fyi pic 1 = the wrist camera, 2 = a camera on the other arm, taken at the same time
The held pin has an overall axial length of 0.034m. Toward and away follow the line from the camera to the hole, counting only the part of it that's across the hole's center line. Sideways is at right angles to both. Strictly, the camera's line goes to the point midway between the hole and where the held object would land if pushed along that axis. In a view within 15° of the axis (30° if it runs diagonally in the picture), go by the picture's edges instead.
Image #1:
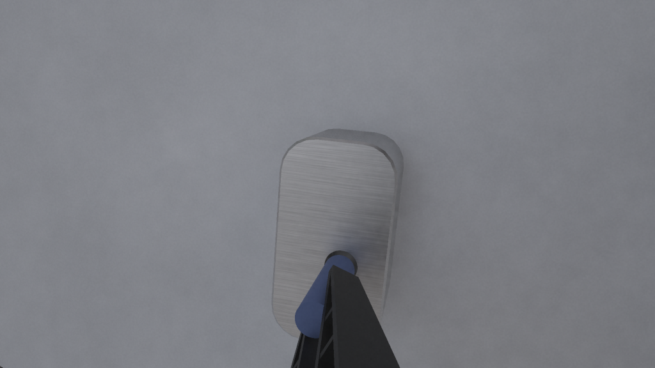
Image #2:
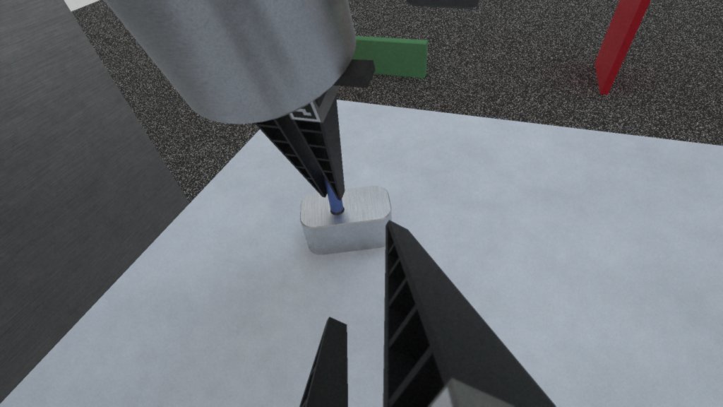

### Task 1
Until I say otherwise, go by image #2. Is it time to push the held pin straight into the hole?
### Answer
Yes. It's lined up and straight, so guide it straight in.
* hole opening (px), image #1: [340, 266]
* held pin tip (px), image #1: [339, 269]
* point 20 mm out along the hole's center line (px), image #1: [327, 292]
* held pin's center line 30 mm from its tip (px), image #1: [317, 312]
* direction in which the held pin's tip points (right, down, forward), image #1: [0.21, -0.19, 0.96]
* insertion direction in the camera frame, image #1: [0.21, -0.19, 0.96]
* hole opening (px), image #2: [337, 209]
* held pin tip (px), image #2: [336, 207]
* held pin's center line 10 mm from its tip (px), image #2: [335, 198]
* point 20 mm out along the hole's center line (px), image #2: [333, 190]
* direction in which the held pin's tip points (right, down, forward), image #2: [0.08, 0.70, 0.71]
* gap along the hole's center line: 2 mm
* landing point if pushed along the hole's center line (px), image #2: [337, 210]
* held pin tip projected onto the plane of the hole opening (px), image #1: [340, 266]
